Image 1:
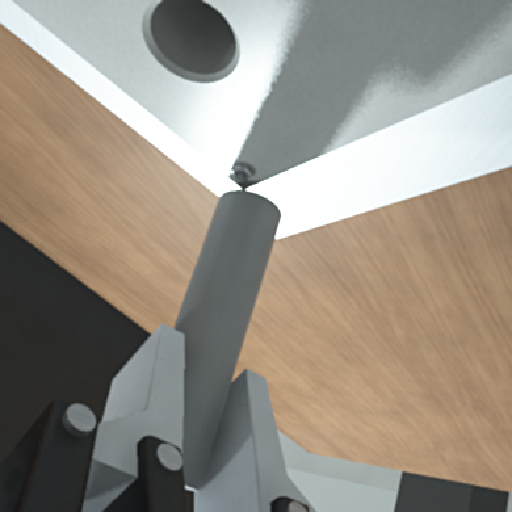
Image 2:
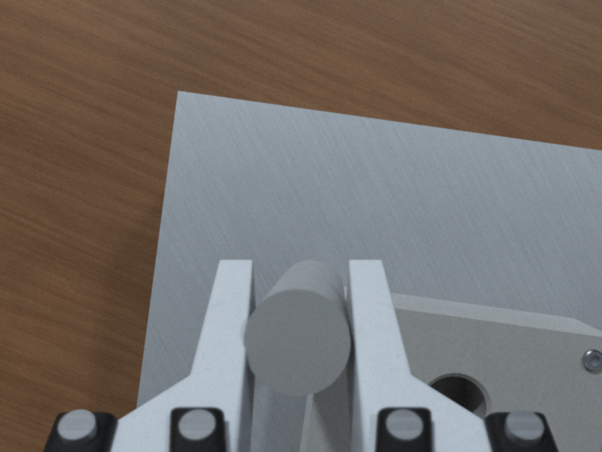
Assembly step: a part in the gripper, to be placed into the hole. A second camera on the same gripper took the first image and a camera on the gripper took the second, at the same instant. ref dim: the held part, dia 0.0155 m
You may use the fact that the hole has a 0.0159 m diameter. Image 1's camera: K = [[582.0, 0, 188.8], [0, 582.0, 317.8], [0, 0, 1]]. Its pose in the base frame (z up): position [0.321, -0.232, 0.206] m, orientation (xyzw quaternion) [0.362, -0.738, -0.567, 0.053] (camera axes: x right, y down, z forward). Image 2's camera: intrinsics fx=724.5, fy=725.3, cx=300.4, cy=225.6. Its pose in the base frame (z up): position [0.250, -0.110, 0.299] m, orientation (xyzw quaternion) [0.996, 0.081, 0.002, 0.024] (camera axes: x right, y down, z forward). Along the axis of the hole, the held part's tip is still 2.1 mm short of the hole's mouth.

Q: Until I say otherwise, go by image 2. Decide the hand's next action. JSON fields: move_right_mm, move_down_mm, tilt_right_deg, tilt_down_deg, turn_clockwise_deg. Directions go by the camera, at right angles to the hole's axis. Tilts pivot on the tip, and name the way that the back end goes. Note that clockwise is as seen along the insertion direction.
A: {"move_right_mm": 34.2, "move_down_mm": 28.3, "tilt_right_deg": 3, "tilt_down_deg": 2, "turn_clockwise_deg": 0}
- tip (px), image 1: (249, 209)
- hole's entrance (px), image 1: (190, 41)
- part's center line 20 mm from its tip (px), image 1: (225, 284)
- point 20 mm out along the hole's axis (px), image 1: (149, 129)
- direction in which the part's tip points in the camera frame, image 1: [0.31, -0.90, 0.31]
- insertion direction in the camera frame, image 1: [0.33, -0.87, 0.35]
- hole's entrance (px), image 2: (454, 410)
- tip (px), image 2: (310, 293)
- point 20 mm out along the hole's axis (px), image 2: (474, 439)
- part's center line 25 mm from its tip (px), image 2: (306, 307)
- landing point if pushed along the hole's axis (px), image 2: (310, 292)
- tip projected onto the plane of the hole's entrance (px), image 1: (252, 201)
